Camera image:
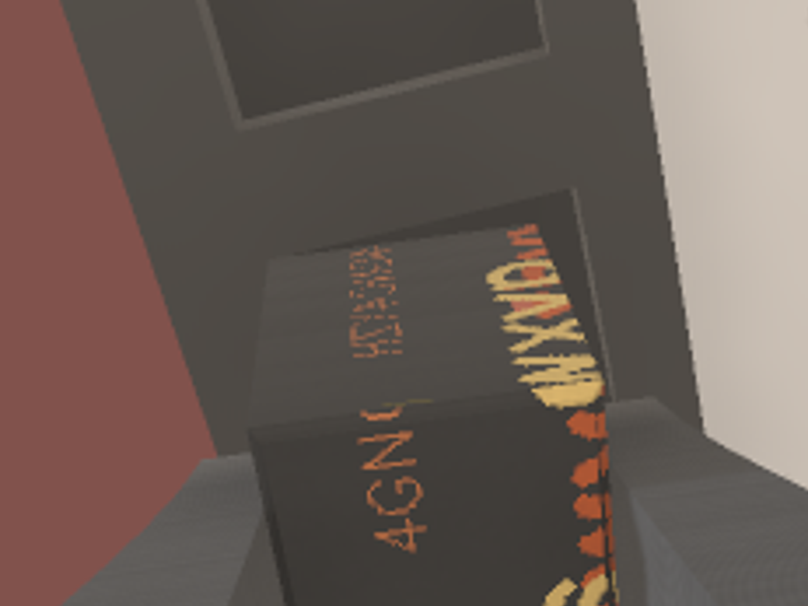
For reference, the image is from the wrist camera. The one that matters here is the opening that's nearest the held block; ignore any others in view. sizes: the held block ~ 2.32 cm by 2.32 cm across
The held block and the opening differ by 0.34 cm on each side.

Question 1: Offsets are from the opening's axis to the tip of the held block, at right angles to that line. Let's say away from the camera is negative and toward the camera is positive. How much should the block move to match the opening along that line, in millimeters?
-5 mm
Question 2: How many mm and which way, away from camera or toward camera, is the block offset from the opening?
5 mm toward the camera.
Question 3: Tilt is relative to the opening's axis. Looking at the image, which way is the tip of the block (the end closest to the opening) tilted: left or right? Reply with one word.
left
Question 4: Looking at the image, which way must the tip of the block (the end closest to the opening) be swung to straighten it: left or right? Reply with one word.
right
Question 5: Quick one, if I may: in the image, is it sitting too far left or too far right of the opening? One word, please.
left
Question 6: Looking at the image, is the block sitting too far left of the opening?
Yes
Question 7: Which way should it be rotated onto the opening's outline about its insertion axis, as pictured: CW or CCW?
CCW
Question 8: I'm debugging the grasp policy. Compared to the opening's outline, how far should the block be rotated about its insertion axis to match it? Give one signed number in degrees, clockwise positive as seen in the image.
-6°
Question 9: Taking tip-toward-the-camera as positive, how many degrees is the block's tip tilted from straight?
3 degrees
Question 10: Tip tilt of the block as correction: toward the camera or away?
As correction, the tip should be tilted 3° away from the camera.
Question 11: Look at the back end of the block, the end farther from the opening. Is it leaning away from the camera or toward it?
Away
